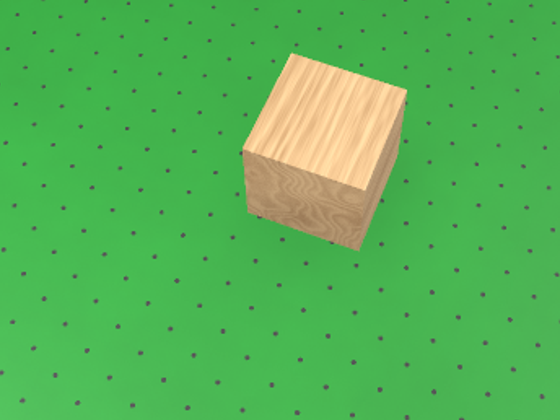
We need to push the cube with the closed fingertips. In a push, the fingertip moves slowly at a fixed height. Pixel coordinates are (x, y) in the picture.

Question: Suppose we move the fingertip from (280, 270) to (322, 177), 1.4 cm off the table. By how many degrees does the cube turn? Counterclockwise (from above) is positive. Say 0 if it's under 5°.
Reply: 0
